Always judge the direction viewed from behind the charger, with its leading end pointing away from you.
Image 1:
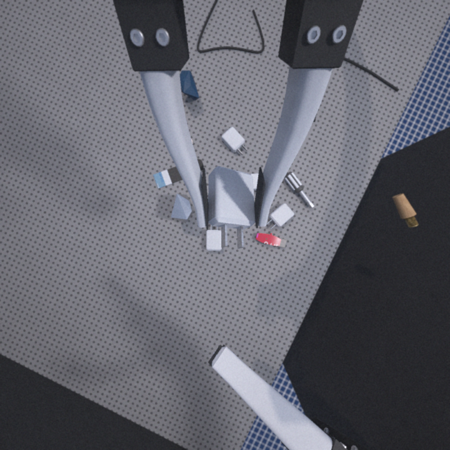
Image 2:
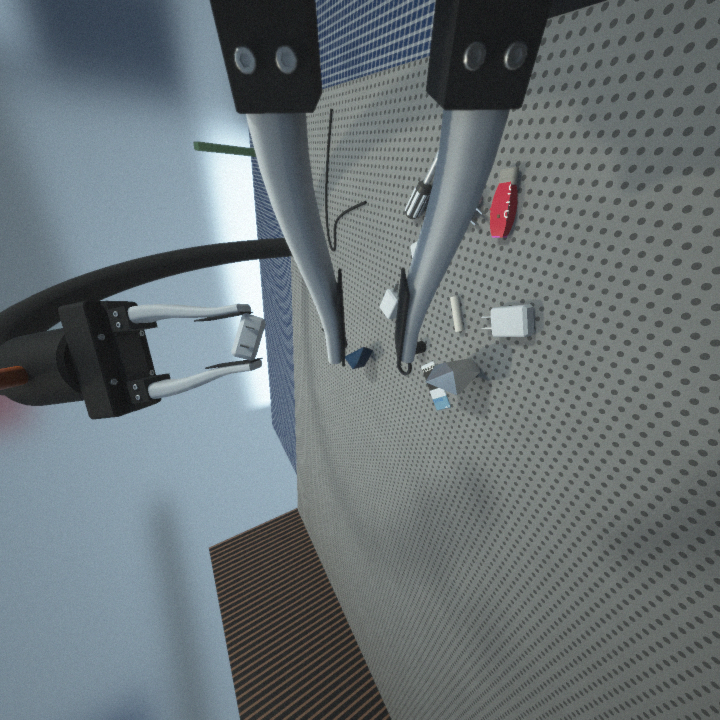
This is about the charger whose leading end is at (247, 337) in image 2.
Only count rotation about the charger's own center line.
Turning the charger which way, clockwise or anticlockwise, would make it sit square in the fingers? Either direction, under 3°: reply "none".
Clockwise

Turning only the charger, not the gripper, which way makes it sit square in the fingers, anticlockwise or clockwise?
Clockwise
